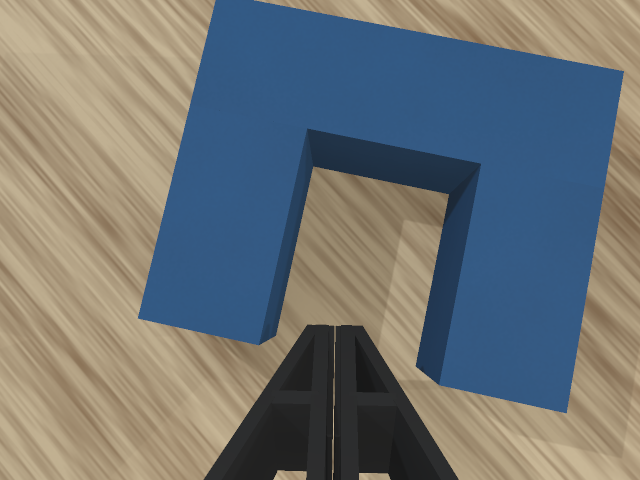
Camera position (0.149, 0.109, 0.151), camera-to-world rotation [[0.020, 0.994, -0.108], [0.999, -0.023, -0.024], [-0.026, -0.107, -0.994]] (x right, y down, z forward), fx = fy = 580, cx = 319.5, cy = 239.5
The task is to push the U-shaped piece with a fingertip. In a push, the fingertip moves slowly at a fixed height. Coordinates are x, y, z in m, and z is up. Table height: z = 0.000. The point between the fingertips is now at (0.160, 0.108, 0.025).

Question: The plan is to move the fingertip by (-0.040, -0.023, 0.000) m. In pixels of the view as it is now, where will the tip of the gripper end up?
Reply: (226, 171)

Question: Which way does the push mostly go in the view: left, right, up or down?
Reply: up

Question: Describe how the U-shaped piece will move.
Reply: It slides, and turns clockwise by about 30° (seen from above).
